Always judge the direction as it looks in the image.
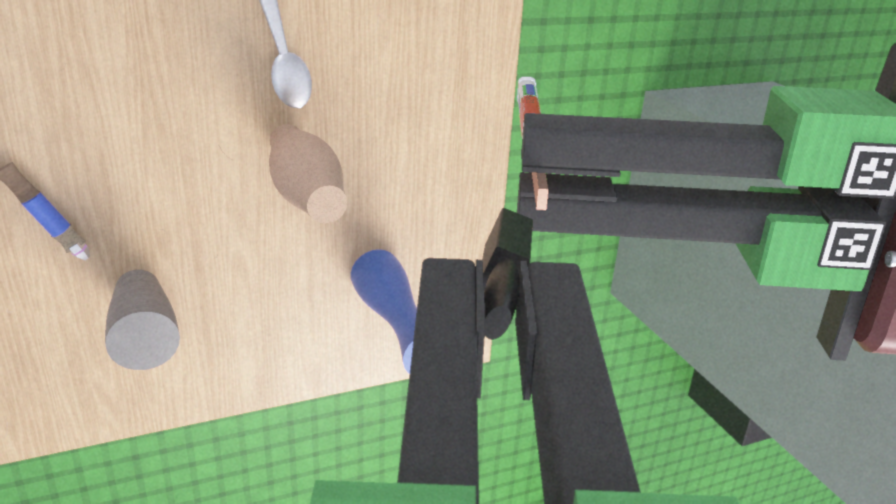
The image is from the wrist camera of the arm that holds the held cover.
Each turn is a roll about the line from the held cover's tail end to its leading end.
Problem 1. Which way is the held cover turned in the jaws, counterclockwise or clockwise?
clockwise
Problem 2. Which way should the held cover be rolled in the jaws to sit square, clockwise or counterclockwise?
counterclockwise
